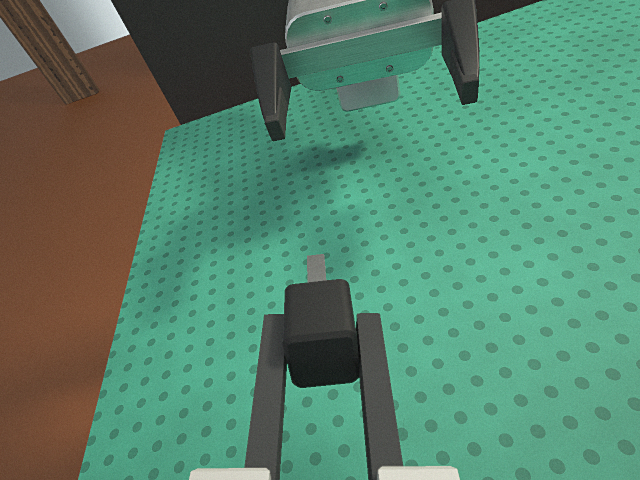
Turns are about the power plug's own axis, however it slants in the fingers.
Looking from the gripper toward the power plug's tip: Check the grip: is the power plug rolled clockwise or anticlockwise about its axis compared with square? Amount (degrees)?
6° anticlockwise
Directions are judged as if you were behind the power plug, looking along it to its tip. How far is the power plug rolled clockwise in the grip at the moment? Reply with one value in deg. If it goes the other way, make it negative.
-6
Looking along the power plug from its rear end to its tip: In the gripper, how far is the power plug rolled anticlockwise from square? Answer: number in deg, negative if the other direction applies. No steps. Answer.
6
